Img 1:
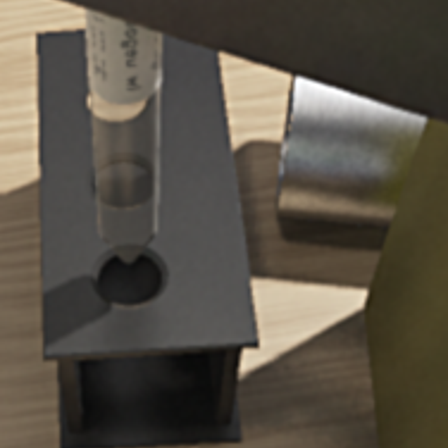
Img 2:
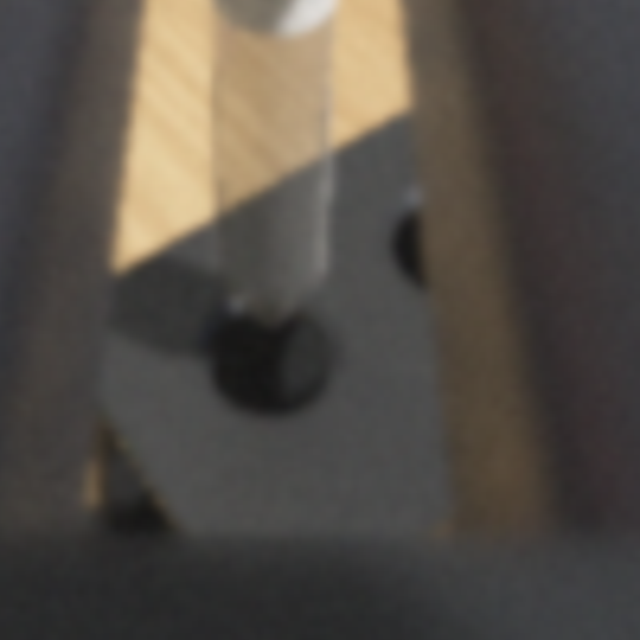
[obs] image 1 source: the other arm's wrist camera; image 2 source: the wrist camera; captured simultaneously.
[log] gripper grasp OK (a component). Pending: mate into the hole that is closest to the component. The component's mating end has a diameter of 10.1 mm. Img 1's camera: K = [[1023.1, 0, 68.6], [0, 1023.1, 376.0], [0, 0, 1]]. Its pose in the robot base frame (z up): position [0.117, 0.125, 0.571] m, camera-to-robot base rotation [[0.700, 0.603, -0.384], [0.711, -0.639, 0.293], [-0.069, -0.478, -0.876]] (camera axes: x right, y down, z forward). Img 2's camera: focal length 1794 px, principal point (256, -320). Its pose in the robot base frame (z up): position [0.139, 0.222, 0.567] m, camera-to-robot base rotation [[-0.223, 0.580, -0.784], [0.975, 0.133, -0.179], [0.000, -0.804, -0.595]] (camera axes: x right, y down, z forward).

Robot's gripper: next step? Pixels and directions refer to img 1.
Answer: It's lined up and straight, so slide it straight in.
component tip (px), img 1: (128, 257)
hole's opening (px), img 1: (129, 275)
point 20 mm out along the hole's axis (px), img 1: (127, 208)
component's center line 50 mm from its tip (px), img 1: (124, 45)
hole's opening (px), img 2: (269, 352)
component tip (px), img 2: (269, 314)
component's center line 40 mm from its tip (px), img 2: (272, 22)
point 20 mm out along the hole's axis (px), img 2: (270, 222)
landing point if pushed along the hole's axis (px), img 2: (269, 351)
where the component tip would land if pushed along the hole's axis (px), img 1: (129, 275)
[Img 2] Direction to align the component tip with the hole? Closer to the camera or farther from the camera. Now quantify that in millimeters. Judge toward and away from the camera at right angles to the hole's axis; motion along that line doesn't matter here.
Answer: closer, 0.1 mm
